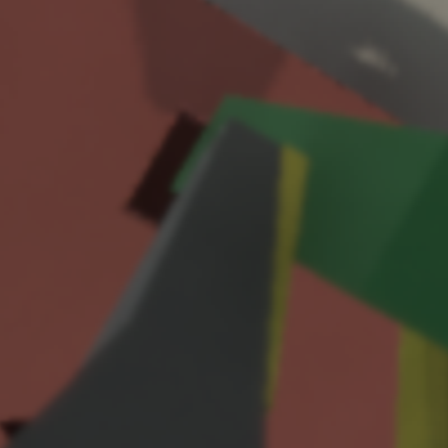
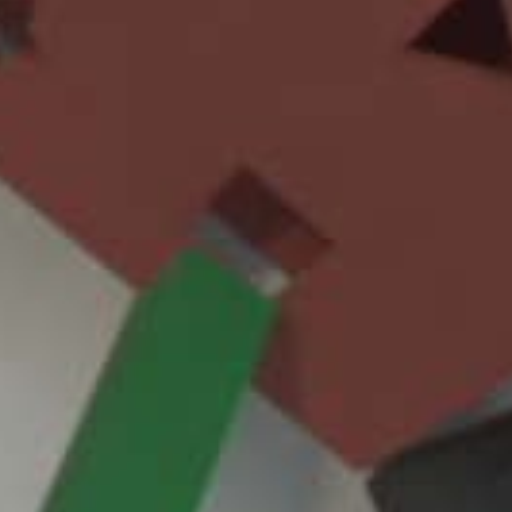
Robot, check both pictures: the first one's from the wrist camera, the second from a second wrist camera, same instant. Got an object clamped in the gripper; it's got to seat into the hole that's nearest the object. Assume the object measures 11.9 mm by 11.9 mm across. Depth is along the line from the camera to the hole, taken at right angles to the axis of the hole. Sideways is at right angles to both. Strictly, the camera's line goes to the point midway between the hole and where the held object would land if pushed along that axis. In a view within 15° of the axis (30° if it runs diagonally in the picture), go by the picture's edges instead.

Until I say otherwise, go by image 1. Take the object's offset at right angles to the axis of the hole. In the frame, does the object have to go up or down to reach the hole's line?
It has to go down in the frame.
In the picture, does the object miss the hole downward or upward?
It misses upward in the picture.
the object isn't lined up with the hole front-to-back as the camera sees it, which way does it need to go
forward, toward the camera
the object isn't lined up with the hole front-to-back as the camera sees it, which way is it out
back, away from the camera
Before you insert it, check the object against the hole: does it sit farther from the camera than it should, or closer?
Farther
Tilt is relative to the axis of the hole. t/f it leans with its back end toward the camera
true
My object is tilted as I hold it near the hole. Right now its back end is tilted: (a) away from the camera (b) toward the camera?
b
